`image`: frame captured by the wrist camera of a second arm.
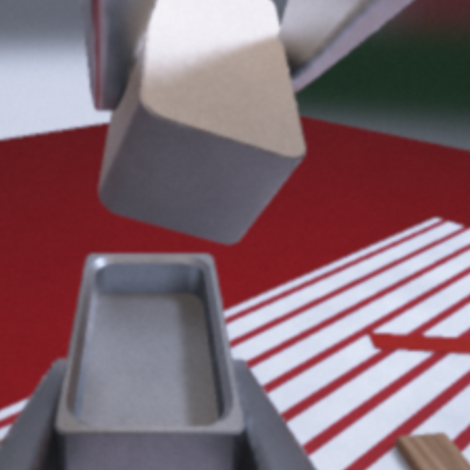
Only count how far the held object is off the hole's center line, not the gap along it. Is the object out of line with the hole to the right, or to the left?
right

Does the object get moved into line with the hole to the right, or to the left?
left

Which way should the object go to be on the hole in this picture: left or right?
left

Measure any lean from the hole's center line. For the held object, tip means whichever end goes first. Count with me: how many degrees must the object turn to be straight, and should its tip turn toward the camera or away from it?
22 degrees, toward the camera.

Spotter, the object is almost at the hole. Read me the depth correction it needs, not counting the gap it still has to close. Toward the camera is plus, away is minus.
+4.5 mm

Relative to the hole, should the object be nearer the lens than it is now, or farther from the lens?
Nearer

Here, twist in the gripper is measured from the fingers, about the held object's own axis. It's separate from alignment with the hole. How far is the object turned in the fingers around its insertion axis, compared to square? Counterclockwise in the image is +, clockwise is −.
-18°

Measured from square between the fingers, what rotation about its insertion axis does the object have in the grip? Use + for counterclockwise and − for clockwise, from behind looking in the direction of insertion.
-18°

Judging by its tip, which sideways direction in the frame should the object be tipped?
Right
